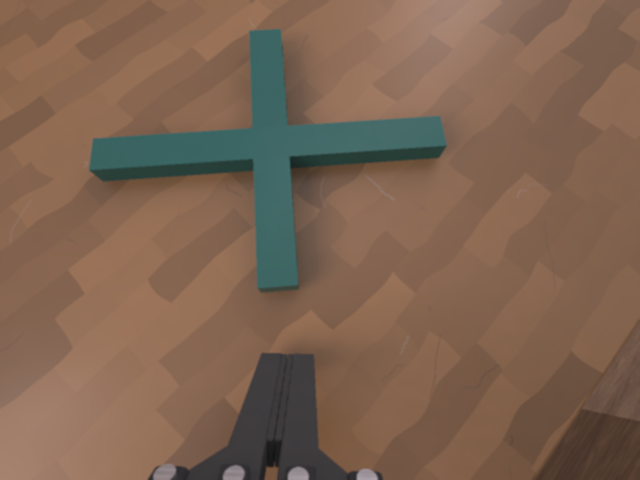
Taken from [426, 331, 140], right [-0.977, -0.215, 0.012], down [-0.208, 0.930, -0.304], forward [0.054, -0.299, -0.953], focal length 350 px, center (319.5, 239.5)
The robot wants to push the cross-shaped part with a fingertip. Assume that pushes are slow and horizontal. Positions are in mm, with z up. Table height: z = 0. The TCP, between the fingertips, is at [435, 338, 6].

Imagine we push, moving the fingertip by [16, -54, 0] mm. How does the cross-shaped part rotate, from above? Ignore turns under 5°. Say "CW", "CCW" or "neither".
neither

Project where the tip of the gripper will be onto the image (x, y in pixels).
[281, 220]
